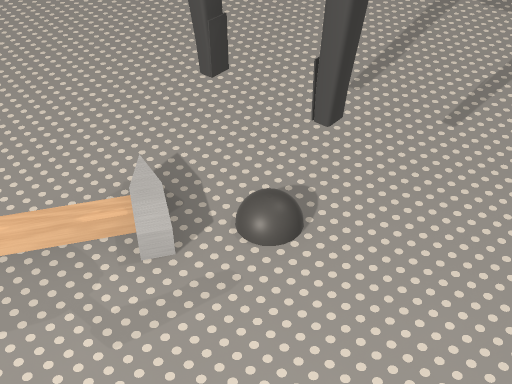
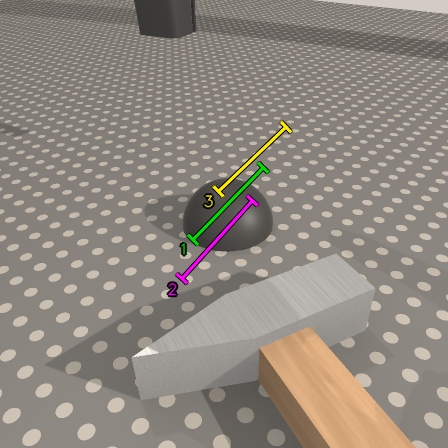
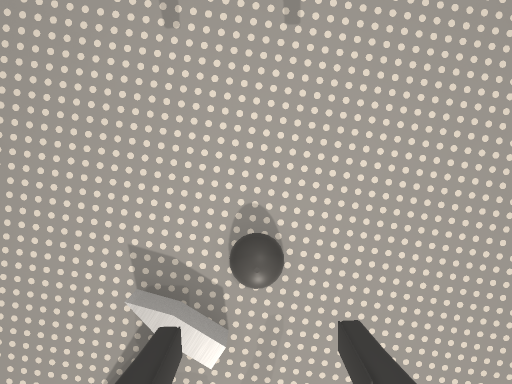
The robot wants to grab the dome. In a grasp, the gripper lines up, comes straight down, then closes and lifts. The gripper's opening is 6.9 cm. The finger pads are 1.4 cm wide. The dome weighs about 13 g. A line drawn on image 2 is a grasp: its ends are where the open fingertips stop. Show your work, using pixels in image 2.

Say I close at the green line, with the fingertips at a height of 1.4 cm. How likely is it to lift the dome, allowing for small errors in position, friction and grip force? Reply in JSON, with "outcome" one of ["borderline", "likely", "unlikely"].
Open fingertips: [192, 239] and [263, 167]
Way in: clear.
The fingers overlap it by 0.8 cm from their tips.
They meet a corner or a slope.
That's too steep for friction to hold.
Answer: {"outcome": "unlikely"}
